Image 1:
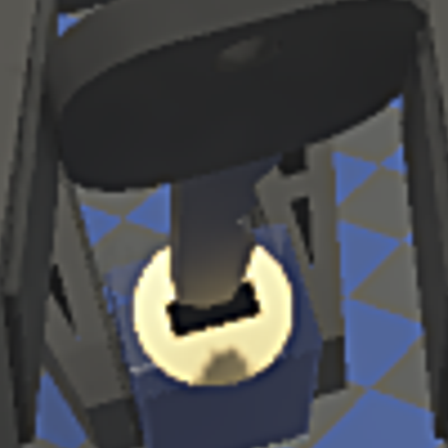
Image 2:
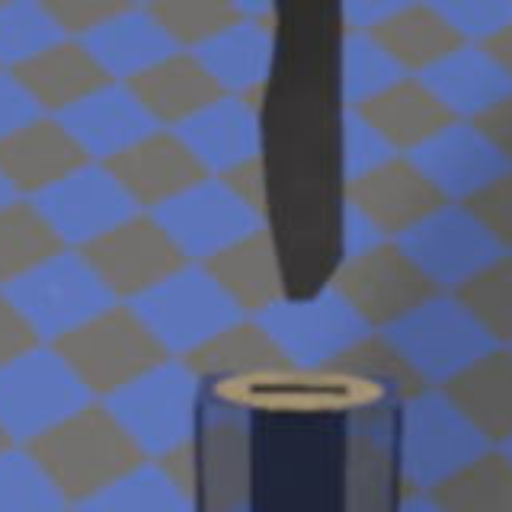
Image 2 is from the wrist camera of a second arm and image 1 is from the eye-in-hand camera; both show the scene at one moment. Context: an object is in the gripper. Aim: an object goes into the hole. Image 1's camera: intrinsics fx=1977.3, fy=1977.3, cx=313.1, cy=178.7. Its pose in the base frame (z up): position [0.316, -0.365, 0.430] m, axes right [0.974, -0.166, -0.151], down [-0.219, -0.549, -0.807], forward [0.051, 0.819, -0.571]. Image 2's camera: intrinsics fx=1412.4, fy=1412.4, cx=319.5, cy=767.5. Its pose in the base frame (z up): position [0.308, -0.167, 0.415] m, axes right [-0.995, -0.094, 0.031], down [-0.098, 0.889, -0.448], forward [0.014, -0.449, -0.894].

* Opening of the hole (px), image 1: [213, 308]
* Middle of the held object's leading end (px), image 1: [213, 289]
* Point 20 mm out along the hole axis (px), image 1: [210, 229]
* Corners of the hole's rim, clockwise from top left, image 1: [163, 303], [252, 278], [263, 314], [174, 339]
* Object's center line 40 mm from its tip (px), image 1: [233, 82]
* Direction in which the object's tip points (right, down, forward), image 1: [-0.08, 0.35, 0.93]
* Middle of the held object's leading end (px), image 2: [299, 299]
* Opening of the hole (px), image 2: [298, 389]
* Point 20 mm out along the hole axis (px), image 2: [302, 95]
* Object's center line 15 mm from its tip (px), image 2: [293, 70]
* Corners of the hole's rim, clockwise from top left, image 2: [250, 384], [347, 386], [348, 395], [248, 393]
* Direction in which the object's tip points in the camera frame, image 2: [0.02, 0.89, 0.46]
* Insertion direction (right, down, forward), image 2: [-0.02, 0.89, 0.45]
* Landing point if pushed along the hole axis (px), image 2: [298, 388]
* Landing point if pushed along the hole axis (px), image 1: [214, 312]
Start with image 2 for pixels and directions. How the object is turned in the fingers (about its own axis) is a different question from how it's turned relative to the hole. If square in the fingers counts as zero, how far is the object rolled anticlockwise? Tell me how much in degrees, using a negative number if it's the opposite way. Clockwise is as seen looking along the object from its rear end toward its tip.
17
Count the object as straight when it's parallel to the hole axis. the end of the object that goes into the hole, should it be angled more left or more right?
left
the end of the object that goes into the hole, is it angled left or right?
right
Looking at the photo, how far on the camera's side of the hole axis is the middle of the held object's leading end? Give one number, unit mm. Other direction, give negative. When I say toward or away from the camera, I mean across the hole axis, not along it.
-0.3
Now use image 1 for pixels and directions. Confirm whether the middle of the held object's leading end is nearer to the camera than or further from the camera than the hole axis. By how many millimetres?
Nearer, 0.3 mm
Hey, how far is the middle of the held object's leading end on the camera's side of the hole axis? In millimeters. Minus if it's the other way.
0.3
